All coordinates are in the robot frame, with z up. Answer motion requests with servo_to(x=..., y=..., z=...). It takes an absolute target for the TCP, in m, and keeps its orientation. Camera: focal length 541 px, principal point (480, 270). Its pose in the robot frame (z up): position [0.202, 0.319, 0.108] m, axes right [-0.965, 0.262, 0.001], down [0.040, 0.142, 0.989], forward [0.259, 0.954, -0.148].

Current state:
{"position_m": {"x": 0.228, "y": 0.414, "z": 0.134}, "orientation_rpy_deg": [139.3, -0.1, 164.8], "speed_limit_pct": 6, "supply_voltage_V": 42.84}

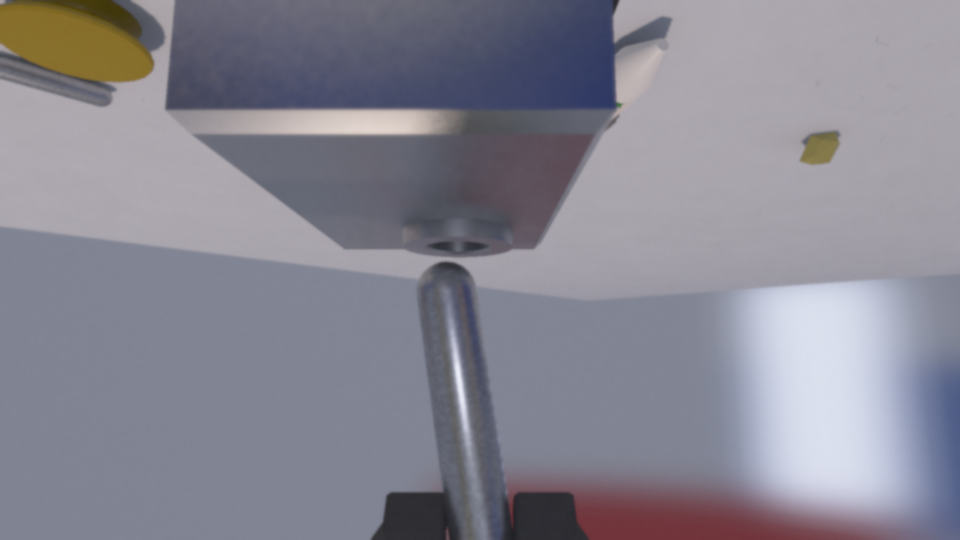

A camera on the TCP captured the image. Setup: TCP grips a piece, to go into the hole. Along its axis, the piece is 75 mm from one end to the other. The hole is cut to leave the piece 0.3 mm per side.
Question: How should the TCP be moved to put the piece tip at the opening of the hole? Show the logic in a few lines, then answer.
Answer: Now at {"x": 0.228, "y": 0.414, "z": 0.134}
Move by {"x": -0.002, "y": 0.001, "z": -0.003}
x: 0.228 - 0.002 = 0.226
y: 0.414 + 0.001 = 0.415
z: 0.134 - 0.003 = 0.131
=> servo_to(x=0.226, y=0.415, z=0.131)
